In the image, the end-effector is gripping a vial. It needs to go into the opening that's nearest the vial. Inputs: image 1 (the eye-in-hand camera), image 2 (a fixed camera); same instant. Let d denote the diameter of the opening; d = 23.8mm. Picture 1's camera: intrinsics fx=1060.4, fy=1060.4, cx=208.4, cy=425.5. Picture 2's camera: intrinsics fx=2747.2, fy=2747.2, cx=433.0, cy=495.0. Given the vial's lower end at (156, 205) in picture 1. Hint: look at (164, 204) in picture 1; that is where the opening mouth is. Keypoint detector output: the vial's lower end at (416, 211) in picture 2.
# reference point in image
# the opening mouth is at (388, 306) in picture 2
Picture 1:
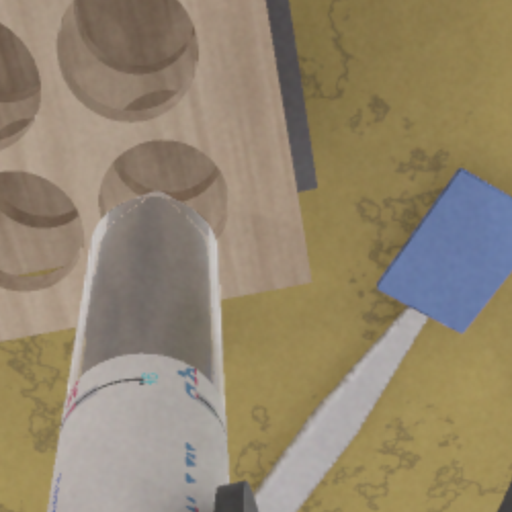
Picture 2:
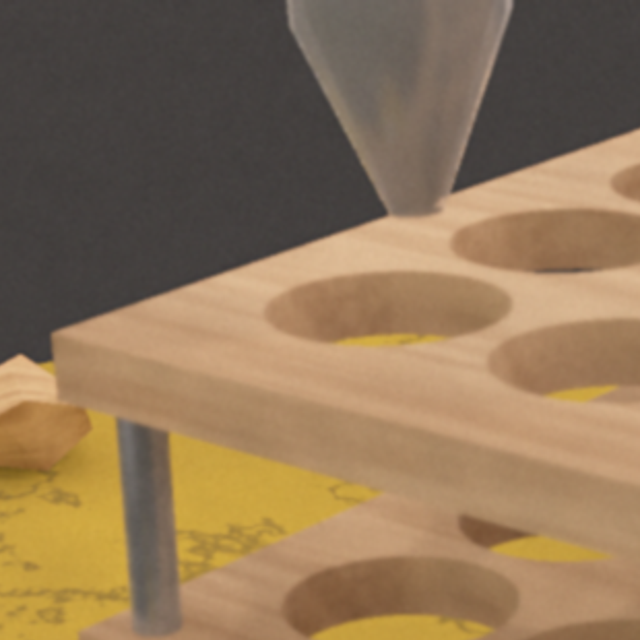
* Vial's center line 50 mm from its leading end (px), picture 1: (147, 368)
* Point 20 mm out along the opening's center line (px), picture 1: (161, 249)
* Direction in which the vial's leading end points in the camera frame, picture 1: [-0.01, -0.60, 0.80]
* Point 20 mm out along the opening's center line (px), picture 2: (379, 100)
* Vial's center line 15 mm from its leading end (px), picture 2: (403, 51)
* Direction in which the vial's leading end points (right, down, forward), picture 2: [0.08, 0.95, 0.31]
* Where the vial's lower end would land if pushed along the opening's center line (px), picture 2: (420, 313)
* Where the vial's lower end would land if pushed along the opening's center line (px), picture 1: (158, 184)
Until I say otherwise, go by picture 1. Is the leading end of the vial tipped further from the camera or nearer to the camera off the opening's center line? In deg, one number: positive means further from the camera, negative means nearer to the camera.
-4
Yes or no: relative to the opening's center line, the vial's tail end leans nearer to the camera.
No
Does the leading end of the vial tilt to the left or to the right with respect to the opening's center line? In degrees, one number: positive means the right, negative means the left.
-1
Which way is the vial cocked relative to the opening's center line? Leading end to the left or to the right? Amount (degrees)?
Left, 1 degree
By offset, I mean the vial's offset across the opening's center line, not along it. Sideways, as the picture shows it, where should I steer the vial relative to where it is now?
Further right
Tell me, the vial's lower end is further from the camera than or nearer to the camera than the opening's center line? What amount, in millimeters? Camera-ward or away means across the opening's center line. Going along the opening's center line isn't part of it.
Nearer, 4 mm
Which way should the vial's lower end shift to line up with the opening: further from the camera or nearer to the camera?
Further
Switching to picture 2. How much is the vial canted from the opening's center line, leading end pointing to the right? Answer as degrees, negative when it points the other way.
3
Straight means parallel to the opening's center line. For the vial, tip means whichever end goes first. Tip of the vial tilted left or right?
Right
